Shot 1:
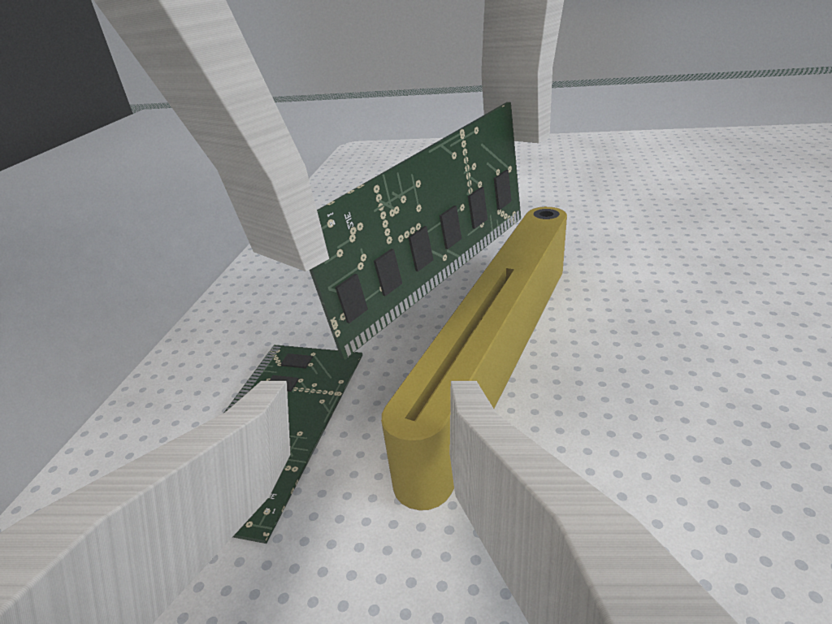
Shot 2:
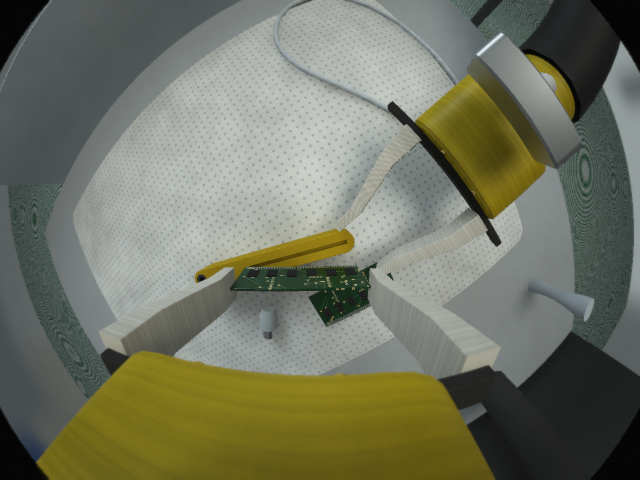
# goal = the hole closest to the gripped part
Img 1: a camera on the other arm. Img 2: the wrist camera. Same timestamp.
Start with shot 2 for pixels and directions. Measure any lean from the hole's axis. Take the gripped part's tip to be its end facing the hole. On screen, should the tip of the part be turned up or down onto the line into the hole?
down

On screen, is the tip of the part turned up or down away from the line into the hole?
up

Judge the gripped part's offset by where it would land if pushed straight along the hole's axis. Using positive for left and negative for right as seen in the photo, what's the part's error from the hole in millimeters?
-5.8 mm

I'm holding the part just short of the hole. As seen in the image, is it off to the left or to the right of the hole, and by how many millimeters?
To the right, 5.8 mm

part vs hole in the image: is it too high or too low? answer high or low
low

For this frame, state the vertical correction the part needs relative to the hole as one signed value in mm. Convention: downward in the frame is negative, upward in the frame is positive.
+5.0 mm

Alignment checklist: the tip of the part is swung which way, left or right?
left

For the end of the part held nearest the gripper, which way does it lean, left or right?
right

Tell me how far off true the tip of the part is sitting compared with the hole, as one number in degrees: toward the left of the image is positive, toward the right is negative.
5°

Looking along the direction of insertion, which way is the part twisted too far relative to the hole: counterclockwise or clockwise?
clockwise

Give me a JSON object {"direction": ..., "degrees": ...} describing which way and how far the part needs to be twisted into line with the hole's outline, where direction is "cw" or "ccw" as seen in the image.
{"direction": "ccw", "degrees": 16}
